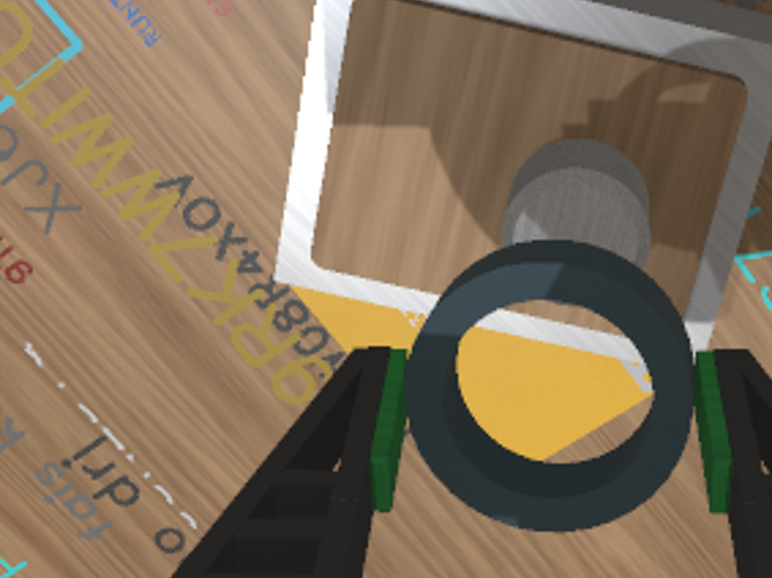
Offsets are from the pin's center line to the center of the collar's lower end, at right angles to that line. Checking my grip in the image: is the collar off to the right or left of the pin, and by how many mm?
Left, 0.7 mm

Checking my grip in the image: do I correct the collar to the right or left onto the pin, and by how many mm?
Right, 0.7 mm

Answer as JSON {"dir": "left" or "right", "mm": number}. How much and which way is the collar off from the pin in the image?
{"dir": "left", "mm": 0.7}

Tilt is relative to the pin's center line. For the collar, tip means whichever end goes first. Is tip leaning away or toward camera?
away

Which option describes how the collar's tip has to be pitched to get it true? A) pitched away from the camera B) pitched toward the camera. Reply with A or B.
B

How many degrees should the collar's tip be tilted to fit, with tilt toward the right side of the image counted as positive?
-4°

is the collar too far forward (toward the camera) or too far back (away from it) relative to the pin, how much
too far forward, 4.4 mm

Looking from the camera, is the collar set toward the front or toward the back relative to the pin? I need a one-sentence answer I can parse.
It is set toward the front.

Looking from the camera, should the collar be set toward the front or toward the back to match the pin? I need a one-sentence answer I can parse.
It should be set toward the back.
